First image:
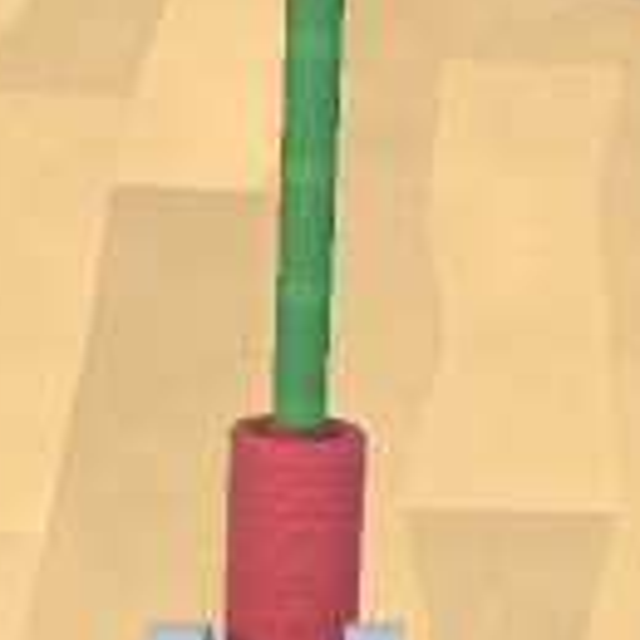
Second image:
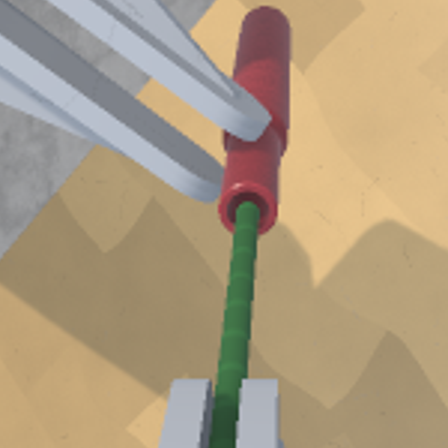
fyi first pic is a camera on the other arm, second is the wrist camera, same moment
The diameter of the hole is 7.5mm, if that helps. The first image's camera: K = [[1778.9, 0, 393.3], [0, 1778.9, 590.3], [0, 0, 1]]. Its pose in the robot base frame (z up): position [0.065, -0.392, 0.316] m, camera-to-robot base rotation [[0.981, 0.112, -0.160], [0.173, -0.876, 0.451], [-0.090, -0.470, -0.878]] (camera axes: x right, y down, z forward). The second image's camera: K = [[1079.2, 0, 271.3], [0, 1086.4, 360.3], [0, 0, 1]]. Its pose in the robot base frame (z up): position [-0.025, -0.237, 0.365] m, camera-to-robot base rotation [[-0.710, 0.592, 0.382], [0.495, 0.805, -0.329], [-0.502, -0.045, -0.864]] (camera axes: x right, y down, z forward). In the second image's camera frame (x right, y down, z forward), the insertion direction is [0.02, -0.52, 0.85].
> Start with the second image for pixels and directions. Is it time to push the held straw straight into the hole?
Yes. It's lined up and straight, so slide it straight in.
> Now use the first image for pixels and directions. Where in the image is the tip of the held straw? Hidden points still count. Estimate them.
(298, 422)
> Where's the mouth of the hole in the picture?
(298, 428)
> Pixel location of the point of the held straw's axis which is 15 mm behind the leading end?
(306, 220)
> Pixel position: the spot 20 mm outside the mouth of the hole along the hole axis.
(309, 156)
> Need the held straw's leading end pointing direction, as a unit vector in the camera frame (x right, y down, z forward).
[-0.05, 0.94, 0.32]
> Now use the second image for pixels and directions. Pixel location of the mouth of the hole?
(248, 211)
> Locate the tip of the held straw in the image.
(248, 212)
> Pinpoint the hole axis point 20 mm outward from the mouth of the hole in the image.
(243, 263)
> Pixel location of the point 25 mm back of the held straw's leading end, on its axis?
(241, 279)
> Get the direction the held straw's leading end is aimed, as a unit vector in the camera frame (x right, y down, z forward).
[0.02, -0.52, 0.85]
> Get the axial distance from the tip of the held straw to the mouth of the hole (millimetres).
0.5
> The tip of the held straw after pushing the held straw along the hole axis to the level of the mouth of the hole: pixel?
(248, 211)
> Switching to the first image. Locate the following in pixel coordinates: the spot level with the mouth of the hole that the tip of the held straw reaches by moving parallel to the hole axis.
(298, 428)
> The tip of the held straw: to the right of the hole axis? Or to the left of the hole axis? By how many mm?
0.0 mm
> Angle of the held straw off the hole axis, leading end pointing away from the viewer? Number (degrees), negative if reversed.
0
